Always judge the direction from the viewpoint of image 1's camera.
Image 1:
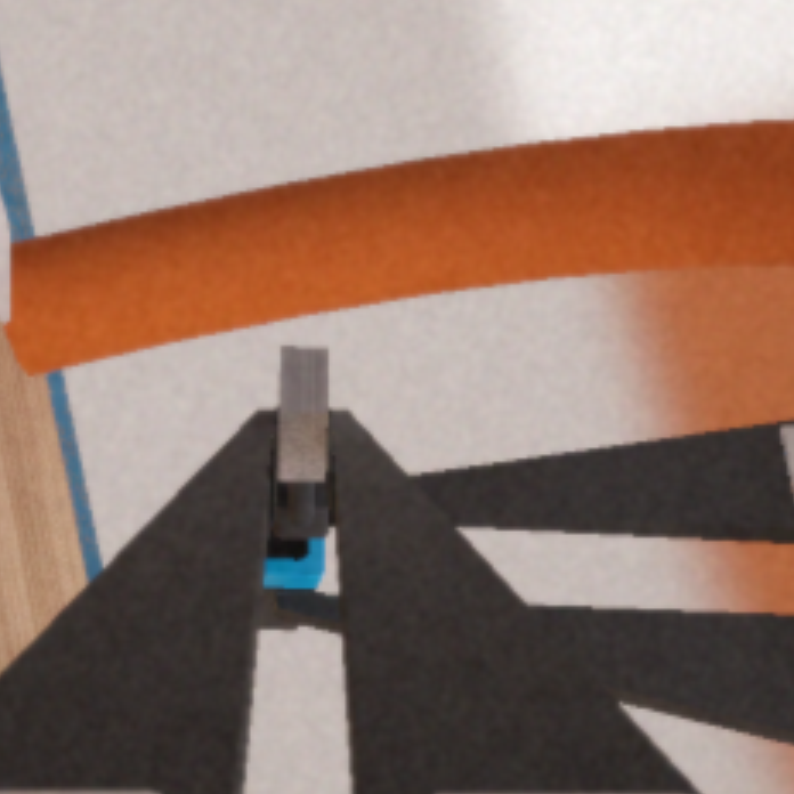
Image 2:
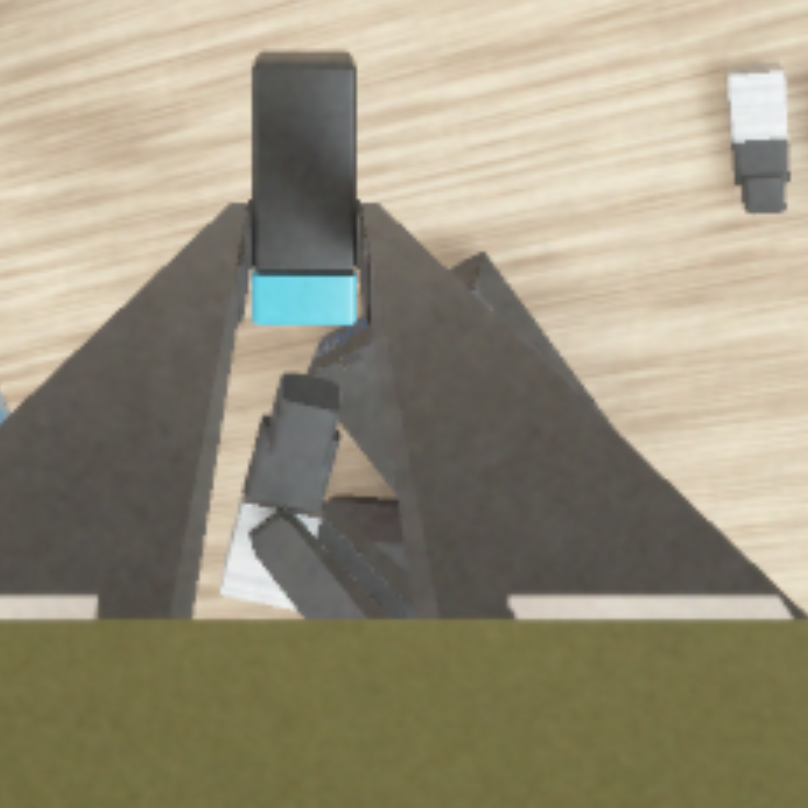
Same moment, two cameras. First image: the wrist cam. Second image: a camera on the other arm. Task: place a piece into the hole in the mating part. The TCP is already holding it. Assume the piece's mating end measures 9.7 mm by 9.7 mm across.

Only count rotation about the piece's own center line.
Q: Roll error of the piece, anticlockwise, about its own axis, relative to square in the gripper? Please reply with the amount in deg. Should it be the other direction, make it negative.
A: 0
